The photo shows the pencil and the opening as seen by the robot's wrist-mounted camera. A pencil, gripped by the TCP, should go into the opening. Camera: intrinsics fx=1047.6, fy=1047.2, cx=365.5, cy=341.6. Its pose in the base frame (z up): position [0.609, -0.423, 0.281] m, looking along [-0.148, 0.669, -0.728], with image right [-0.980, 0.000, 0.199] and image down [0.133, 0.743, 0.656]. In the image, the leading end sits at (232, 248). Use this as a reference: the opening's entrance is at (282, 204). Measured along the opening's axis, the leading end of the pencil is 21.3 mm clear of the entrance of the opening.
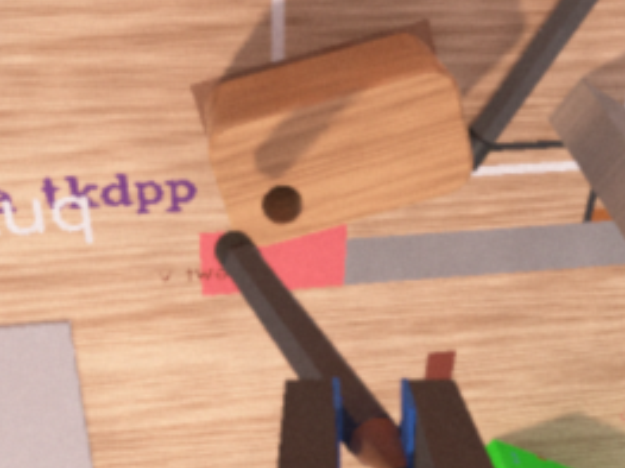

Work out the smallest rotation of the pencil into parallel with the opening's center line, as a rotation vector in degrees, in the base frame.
[-4, 11, 3]
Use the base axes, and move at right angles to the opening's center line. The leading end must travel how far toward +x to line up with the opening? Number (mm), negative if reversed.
-14
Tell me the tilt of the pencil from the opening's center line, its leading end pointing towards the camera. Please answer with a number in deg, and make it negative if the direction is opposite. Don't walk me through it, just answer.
-3
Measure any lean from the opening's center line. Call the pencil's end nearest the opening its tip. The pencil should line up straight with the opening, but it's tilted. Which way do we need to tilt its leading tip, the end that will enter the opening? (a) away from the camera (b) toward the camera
b
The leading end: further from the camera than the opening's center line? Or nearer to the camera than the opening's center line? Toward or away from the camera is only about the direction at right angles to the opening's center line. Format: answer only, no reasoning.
Further
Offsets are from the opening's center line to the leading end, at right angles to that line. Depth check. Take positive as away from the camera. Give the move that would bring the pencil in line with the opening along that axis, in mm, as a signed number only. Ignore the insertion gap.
-1
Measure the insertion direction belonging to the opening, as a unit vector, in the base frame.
[-0.04, 0.23, -0.97]
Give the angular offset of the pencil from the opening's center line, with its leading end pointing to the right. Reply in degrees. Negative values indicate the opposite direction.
-12
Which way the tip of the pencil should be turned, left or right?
It should be turned to the right.
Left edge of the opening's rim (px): (261, 207)
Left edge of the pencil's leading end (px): (217, 251)
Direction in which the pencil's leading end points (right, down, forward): [-0.34, -0.39, 0.86]
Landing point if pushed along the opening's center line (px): (229, 216)
